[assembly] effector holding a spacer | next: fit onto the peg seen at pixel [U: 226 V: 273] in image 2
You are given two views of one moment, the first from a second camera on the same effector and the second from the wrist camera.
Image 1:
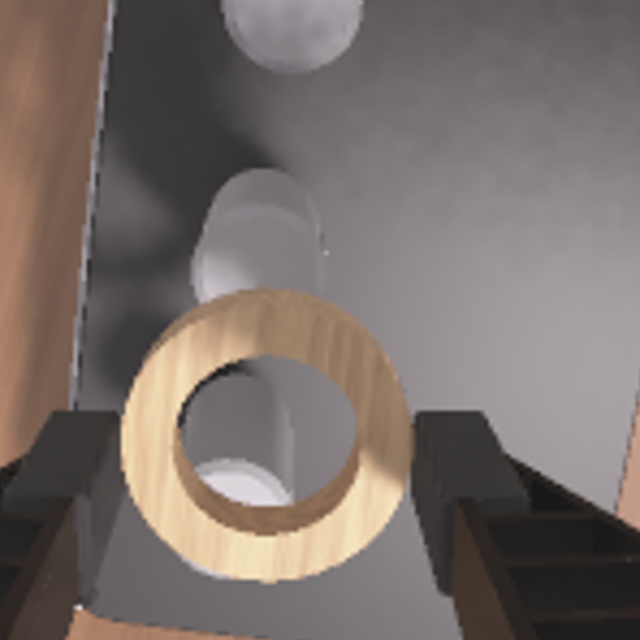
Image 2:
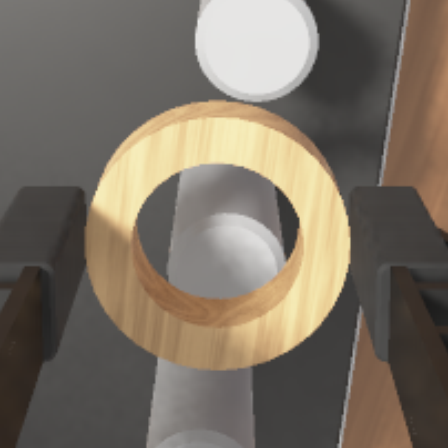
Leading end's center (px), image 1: (267, 422)
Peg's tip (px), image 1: (259, 273)
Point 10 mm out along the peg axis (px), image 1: (258, 287)
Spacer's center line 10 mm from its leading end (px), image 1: (267, 447)
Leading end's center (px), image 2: (218, 222)
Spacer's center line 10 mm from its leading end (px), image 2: (217, 246)
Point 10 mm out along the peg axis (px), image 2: (226, 297)
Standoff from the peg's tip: 20.4 mm
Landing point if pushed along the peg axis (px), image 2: (218, 180)
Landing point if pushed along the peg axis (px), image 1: (268, 380)

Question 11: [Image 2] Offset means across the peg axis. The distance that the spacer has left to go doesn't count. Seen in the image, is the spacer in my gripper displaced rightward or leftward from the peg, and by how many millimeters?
Leftward, 1.4 mm

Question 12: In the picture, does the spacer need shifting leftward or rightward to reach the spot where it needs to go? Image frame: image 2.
It needs shifting rightward.

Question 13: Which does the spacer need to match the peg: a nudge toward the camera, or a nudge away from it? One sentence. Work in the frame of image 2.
It needs a nudge away from the camera.

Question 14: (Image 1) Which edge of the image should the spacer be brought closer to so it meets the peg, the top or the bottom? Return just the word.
top

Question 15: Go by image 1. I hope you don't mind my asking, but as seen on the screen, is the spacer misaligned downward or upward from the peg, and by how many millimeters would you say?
Downward, 15.6 mm
